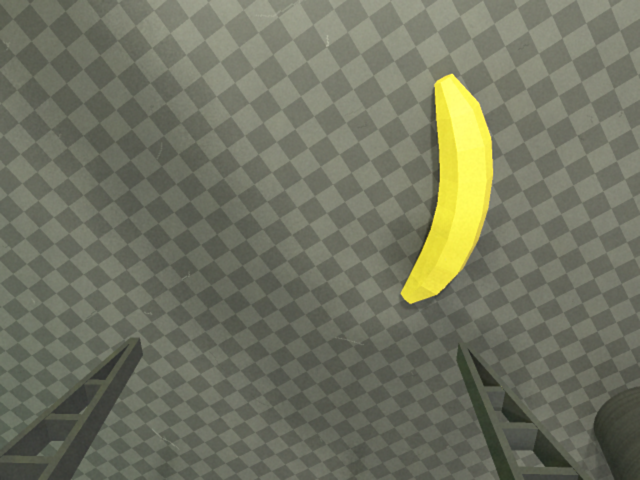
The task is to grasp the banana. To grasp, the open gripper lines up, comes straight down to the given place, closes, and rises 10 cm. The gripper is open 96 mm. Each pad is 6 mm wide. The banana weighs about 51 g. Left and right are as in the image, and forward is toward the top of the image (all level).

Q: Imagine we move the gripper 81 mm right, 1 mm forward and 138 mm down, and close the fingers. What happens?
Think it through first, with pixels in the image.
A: Open fingertips: (373, 200) and (546, 202)
Their height above the table: 10 mm
Way in: clear.
The fingers overlap it by 15 mm from their tips.
Width at the pads: 28 mm
Once gripped, the pads press on it head-on.
Weight: about 51 g
Center of mass: (453, 205), 5 mm horizontally from the middle of where it's gripped
The pads can hold that.
Answer: It's held firmly, and lifts cleanly.

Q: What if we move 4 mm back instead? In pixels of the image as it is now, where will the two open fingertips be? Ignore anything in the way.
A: (143, 356) and (456, 361)

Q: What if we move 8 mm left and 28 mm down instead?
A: (147, 299) and (415, 303)

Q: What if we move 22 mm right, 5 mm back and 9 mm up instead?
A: (206, 380) and (538, 386)

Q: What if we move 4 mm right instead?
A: (155, 346) and (471, 351)
